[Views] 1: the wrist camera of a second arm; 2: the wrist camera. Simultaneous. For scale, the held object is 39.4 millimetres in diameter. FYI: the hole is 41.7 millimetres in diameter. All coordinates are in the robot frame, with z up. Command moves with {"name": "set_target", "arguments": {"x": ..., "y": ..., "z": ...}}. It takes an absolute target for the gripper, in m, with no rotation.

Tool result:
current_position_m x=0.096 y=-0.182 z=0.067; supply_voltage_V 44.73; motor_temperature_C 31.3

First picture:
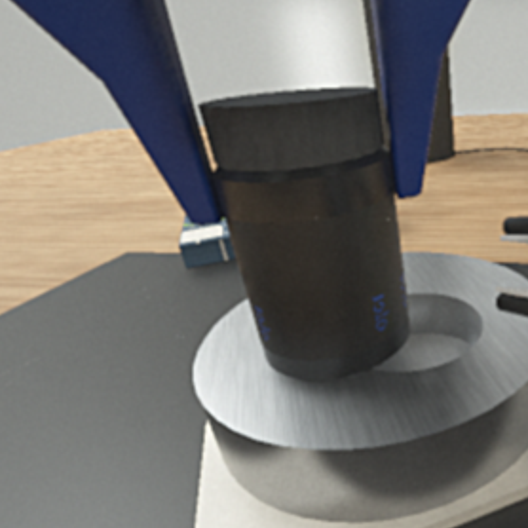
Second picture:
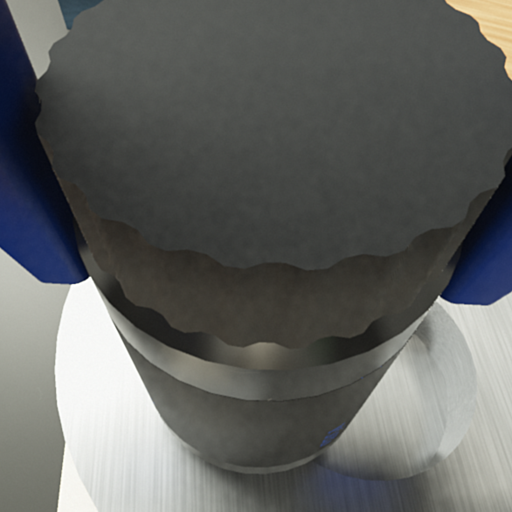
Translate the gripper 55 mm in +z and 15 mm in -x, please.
{"name": "set_target", "arguments": {"x": 0.081, "y": -0.182, "z": 0.122}}
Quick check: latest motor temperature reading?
31.3 C
